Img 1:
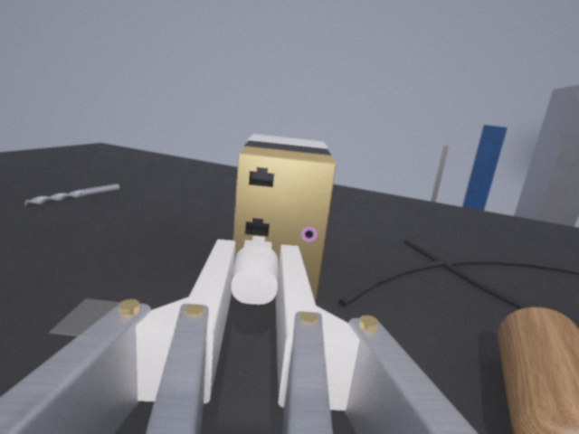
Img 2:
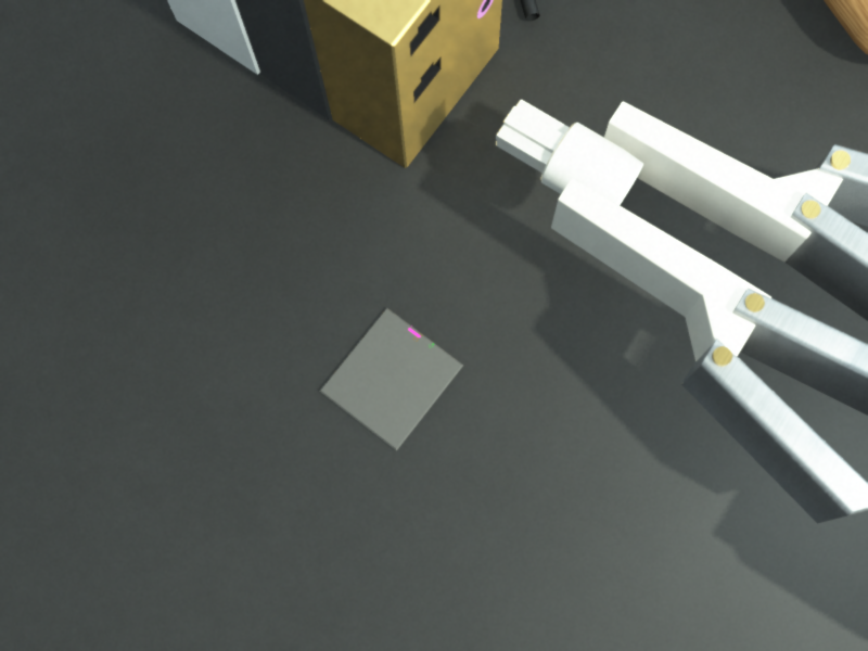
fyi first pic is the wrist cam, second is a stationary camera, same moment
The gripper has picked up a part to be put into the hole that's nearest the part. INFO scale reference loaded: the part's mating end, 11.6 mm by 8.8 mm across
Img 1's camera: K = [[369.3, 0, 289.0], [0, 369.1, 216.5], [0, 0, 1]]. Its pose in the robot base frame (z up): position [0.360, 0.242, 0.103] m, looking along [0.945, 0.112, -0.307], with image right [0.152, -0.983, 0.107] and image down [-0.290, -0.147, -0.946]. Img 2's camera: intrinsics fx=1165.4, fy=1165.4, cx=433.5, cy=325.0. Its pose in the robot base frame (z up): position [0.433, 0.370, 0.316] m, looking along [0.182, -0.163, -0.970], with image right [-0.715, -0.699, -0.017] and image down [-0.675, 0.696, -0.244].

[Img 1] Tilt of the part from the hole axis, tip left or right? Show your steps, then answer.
Tip at (257, 247)
30 mm back along its center line: (255, 280)
If it were straight, that would be at (251, 279)
The difference has a component of 4.0 px right
At about 2.73 px/mm, that's 4.0 / 2.73 = 1.5 mm
Its rear end leans asin(1.5 / 30) = 3° that way, so its tip points left
So: Left
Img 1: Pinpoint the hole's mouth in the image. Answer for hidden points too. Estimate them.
(257, 229)
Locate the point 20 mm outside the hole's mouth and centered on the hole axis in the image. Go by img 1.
(253, 244)
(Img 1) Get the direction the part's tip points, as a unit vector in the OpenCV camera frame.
[-0.05, -0.32, 0.95]
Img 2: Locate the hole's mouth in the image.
(427, 79)
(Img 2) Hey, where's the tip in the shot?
(507, 122)
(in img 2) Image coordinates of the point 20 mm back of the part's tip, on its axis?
(574, 161)
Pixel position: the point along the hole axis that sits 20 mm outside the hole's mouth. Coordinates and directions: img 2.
(490, 121)
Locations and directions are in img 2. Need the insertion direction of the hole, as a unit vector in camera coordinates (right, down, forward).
[-0.81, -0.56, 0.16]
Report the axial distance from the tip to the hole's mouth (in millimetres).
23.7 mm
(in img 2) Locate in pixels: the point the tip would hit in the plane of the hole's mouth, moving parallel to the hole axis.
(432, 73)
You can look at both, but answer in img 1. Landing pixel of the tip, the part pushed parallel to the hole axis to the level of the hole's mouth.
(261, 229)
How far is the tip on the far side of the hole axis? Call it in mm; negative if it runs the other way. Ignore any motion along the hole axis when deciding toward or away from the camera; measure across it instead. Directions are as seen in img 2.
0.9
